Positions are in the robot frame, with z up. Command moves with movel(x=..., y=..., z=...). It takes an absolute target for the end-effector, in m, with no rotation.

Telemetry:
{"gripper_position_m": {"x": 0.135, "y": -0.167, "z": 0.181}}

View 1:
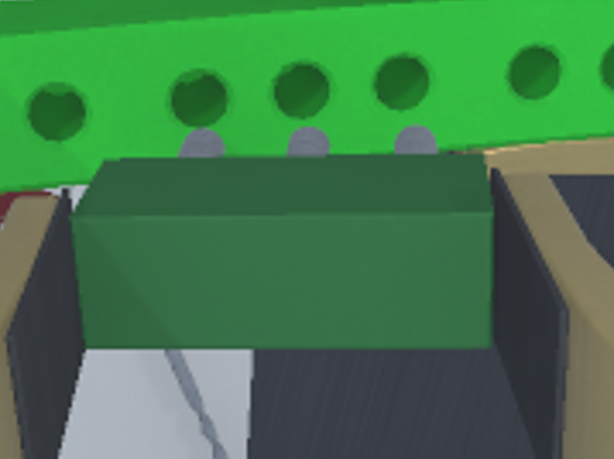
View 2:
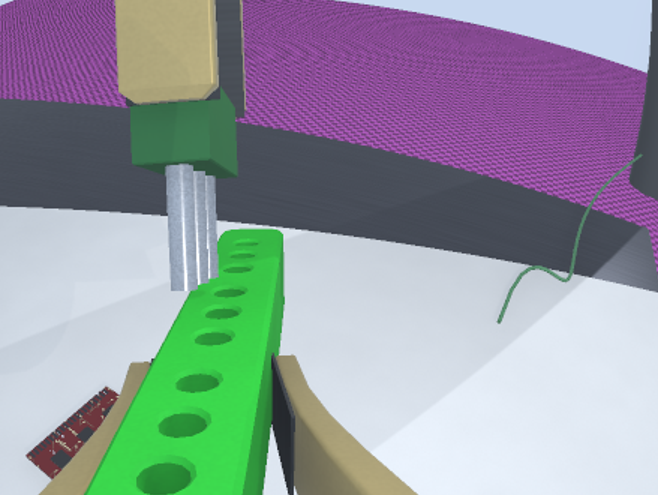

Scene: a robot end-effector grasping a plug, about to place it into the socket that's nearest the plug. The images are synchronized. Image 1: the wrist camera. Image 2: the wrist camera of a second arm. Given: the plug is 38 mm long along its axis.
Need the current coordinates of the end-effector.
{"x": 0.135, "y": -0.167, "z": 0.181}
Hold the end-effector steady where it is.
movel(x=0.135, y=-0.167, z=0.181)
